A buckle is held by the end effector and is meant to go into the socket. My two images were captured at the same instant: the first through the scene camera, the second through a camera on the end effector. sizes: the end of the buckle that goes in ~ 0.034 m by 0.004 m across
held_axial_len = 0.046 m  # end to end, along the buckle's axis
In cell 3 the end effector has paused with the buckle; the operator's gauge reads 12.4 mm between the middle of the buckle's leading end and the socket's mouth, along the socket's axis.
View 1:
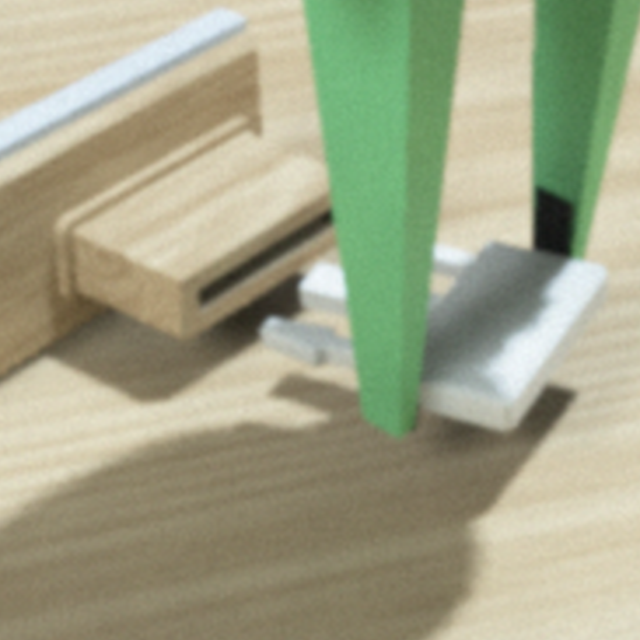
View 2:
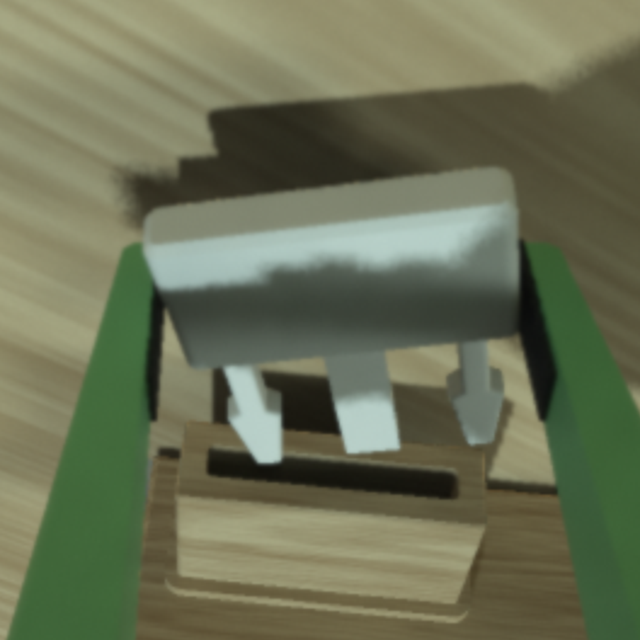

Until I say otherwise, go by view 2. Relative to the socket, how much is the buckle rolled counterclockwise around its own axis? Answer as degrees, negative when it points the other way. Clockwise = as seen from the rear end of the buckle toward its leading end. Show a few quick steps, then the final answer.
Across its leading end, its midline runs from (256, 450) to (492, 428)
Matched to the socket, that would run from (256, 441) to (493, 438)
So it's rolled about 5° counterclockwise
=> 5
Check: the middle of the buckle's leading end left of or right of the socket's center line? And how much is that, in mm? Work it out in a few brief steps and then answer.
Leading end at (372, 439), socket at (332, 472)
Gap along the axis ≈ 12.4 mm
Pushed straight in, it lands at (363, 486)
Its miss has a component of 32.8 px right
Scale that way ≈ 7.32 px/mm
Offset = 32.8 / 7.32 = 4.5 mm
=> right, 4.5 mm
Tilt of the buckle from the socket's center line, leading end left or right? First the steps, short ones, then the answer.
Leading end at (372, 439)
30 mm back along its center line: (343, 301)
If it were straight, that would be at (401, 300)
The difference has a component of 56.9 px left
At about 9.08 px/mm, that's 56.9 / 9.08 = 6.3 mm
Its rear end leans asin(6.3 / 30) = 12° that way, so its leading end points right
=> right
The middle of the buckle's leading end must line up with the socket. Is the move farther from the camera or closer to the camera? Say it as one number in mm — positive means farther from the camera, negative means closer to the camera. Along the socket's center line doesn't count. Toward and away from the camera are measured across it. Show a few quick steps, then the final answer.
View 2: leading end at (372, 439), socket at (332, 472)
View 1: leading end at (308, 284), socket at (271, 256)
Let g be the gap along the axis, d the offset away from view 2's camera, and s the offset to the right in view 2
s ≈ 4.5 mm
In view 2 it looks 5.0 mm out along the axis: 0.49 g + 0.87 d - 0.02 s = 5.0
In view 1 it looks 7.4 mm out along the axis: 0.81 g + 0.34 d - 0.49 s = 7.4
Solving: g = 12.3 mm, d = -1.1 mm
=> 1.1
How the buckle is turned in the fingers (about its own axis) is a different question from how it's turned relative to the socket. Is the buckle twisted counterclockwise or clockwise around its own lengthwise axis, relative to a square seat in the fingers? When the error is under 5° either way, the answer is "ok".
ok
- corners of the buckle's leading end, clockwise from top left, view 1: (352, 223), (354, 242), (263, 347), (260, 328)
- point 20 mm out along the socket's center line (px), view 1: (361, 296)
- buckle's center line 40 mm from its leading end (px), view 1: (526, 339)
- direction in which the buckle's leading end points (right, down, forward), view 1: [-0.92, -0.20, 0.34]
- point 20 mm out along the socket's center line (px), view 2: (345, 393)
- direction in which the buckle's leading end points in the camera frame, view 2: [0.18, 0.64, 0.75]
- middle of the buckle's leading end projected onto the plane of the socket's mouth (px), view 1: (253, 259)
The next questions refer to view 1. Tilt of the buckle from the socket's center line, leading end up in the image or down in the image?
down
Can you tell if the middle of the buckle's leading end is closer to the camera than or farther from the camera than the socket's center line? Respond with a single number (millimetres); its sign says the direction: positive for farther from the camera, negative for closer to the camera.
-4.3
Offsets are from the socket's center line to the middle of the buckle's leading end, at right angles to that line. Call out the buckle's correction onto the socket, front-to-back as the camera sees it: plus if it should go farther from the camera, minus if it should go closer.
+4.3 mm
